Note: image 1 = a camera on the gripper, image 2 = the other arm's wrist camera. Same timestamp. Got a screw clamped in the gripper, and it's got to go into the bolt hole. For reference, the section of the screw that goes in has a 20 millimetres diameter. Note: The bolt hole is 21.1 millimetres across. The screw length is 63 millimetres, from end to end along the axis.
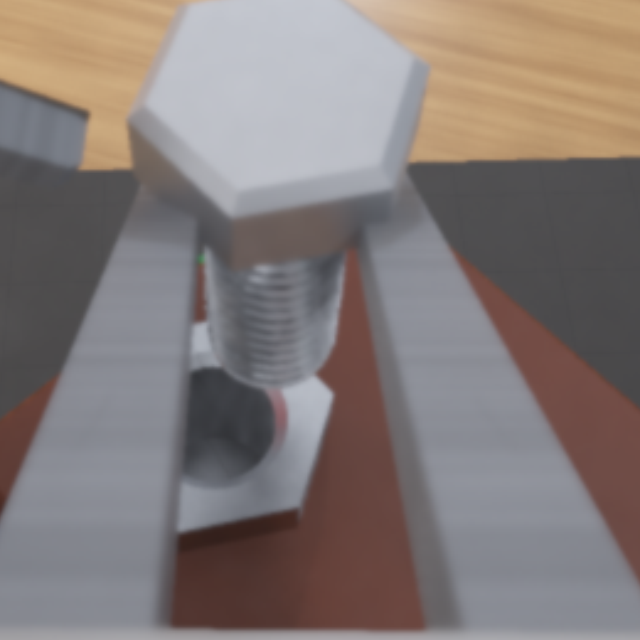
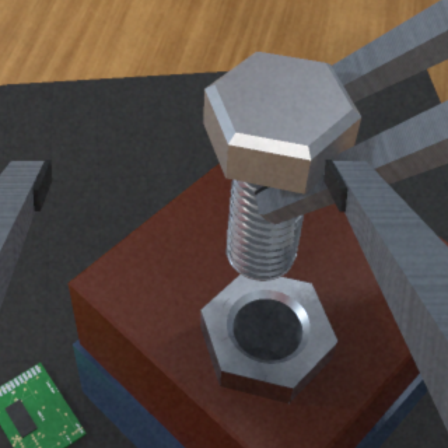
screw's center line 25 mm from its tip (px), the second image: [268, 199]
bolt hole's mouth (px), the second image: [268, 325]
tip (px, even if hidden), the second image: [260, 253]
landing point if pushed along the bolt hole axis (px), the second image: [254, 299]
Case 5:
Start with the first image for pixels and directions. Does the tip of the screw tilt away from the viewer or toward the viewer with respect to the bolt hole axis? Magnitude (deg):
0°
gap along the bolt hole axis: 25.0 mm
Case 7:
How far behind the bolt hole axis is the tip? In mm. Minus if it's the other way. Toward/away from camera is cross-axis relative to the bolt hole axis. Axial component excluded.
+3.1
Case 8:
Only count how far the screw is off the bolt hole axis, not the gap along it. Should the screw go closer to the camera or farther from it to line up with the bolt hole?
Closer
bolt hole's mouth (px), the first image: [214, 417]
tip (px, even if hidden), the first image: [271, 333]
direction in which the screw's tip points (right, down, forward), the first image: [0.02, 0.56, 0.83]
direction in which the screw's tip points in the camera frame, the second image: [0.02, 0.65, 0.76]
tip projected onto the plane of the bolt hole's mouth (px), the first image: [268, 400]
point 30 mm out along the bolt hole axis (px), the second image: [277, 270]
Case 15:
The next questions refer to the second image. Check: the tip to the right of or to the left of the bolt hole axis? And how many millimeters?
5.4 mm left
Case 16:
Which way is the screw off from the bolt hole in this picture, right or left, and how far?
Left, 5.4 mm
